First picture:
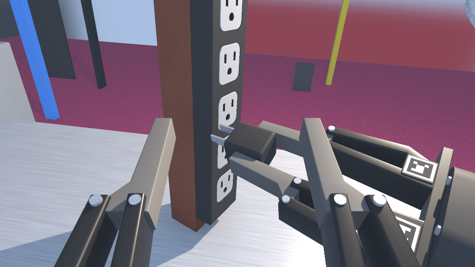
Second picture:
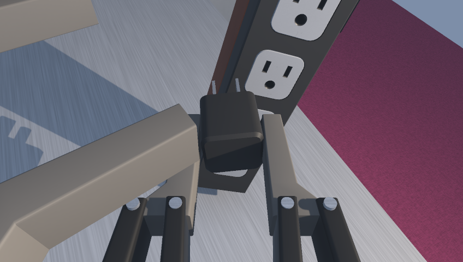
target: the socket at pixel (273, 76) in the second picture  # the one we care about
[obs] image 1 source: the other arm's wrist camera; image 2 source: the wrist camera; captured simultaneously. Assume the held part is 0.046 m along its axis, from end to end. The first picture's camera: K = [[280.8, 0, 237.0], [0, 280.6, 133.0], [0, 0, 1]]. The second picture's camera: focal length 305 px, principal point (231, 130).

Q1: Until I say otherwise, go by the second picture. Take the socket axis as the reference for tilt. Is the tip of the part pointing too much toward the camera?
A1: Yes

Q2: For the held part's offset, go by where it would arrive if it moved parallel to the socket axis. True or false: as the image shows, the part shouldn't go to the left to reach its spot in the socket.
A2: True

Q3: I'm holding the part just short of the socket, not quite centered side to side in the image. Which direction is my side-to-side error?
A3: Leftward.

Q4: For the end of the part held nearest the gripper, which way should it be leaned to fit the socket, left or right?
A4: left

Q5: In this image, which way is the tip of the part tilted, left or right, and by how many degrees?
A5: Left, 2 degrees

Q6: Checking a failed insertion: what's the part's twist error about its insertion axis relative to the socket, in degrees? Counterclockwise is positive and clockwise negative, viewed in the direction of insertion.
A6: 20°

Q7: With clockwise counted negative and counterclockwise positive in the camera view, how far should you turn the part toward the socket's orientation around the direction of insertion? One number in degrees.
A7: -20°
